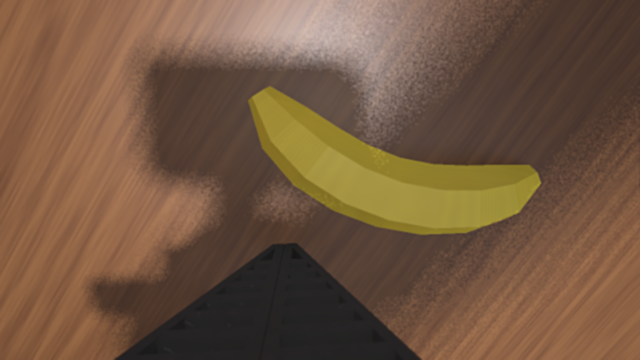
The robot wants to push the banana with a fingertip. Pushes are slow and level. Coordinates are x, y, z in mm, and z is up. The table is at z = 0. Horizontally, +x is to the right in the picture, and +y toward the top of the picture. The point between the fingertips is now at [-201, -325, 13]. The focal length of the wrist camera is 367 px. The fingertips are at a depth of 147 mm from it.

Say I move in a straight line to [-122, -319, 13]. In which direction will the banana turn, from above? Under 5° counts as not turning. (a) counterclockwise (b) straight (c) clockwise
b

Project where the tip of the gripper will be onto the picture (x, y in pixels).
[480, 240]

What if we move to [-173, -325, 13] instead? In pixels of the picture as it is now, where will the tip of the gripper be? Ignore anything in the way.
[355, 258]

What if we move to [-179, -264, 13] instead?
[344, 104]

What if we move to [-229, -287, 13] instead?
[210, 164]

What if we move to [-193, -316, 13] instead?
[305, 236]
